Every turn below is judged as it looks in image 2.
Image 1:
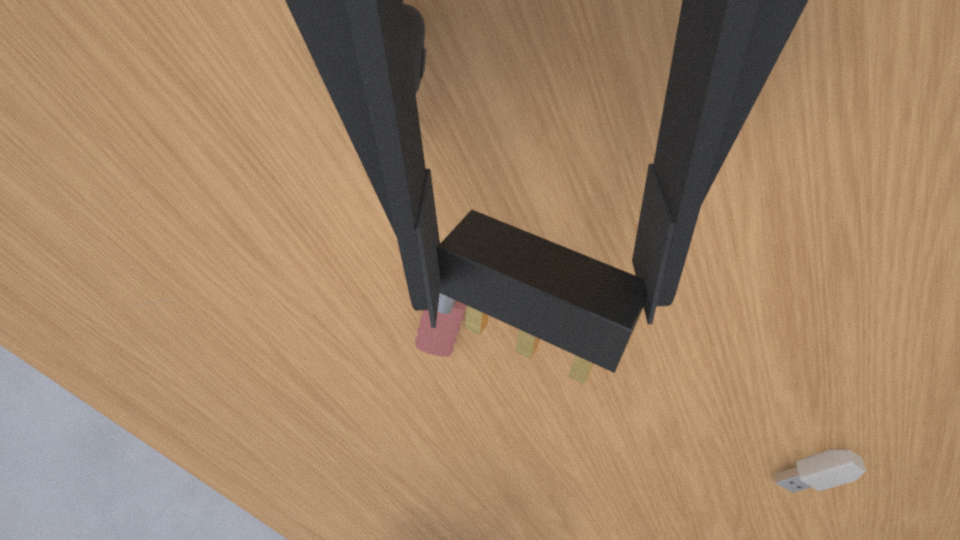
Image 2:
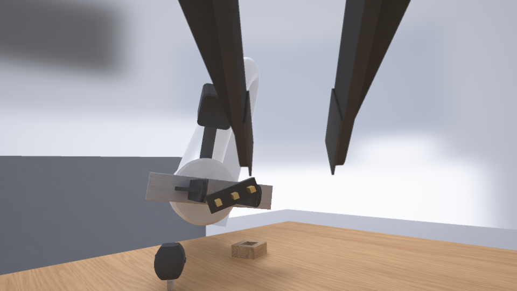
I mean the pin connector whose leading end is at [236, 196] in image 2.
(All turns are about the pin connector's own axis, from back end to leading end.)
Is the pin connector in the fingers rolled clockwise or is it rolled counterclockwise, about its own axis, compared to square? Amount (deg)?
Counterclockwise, 27 degrees
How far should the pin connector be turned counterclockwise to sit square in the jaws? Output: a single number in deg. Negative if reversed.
-27
